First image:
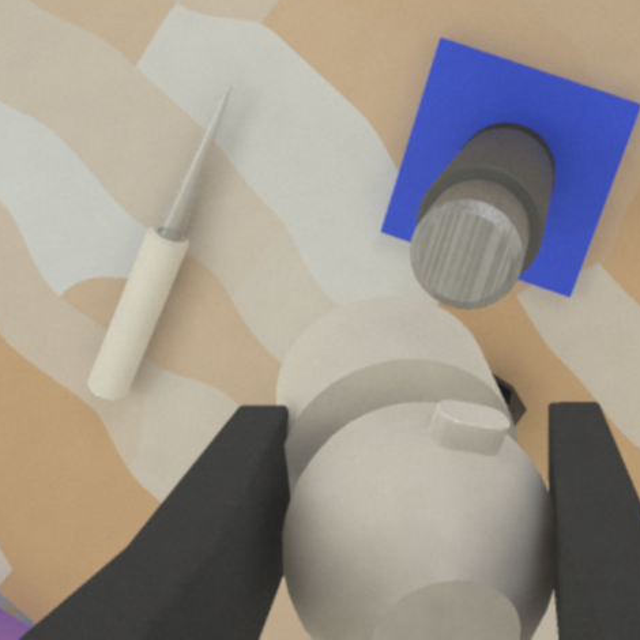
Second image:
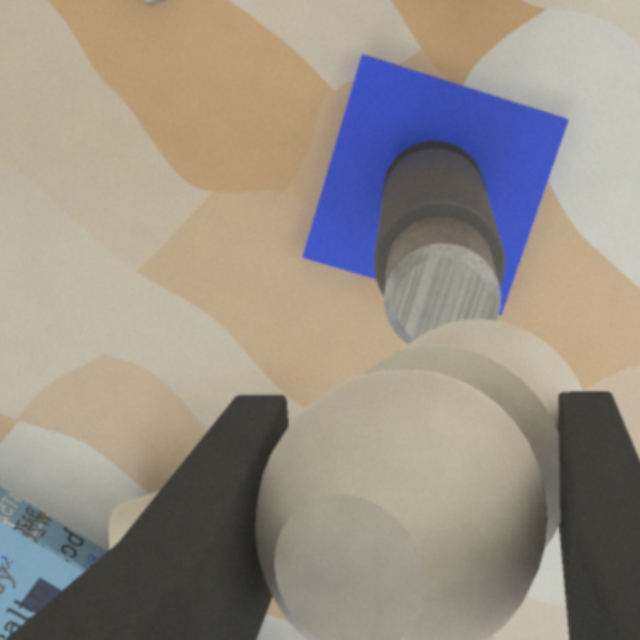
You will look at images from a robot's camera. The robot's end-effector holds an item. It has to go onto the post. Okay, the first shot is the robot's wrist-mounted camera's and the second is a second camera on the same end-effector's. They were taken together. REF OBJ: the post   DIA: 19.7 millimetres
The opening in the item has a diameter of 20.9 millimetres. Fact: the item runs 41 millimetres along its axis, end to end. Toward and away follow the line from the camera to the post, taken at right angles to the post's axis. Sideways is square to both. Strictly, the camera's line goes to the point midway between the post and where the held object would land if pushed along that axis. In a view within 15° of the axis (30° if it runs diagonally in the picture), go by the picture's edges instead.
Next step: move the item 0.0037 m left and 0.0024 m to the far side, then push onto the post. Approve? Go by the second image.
Not yet. Tilt the item's tail end 18° right and 11° to the far side, pivoting on its leading end. Then make that move, and guide it straight on.
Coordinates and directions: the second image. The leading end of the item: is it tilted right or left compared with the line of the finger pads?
right
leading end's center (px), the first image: (383, 390)
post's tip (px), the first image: (464, 258)
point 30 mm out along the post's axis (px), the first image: (438, 311)
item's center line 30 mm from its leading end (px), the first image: (424, 554)
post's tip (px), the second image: (442, 303)
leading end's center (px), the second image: (483, 426)
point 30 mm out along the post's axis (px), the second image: (448, 373)
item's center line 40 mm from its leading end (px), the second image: (353, 567)
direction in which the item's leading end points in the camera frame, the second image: [0.28, -0.10, 0.95]
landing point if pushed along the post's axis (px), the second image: (463, 287)
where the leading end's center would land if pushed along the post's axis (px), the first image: (444, 273)
